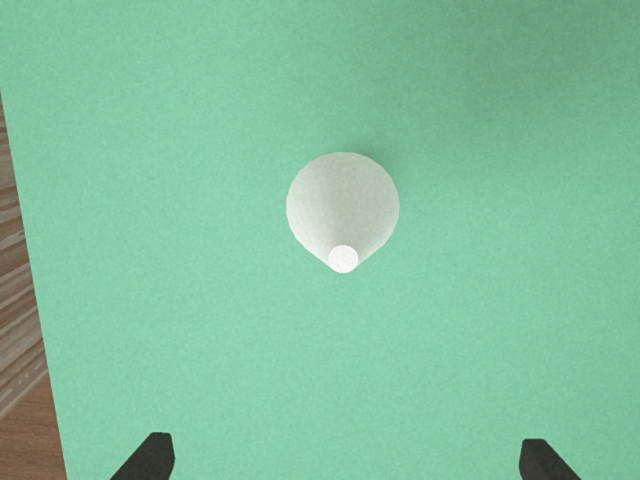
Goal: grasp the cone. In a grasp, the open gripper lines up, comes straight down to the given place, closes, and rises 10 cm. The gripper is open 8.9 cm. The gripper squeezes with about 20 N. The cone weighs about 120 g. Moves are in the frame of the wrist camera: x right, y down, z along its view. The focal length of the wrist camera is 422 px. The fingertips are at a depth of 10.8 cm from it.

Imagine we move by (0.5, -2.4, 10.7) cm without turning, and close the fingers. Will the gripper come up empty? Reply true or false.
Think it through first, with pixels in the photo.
Open fingertips: (254, 298) and (428, 298)
Their height above the table: 5.9 cm
Way in: clear.
Between the pads: nothing. They close 1.1 cm to the side of it.
Answer: true

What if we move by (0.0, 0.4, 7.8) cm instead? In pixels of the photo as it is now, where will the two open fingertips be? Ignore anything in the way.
(232, 371) and (434, 373)

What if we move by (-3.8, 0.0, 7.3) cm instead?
(145, 364) and (349, 366)

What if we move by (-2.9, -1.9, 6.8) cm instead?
(160, 322) and (371, 323)
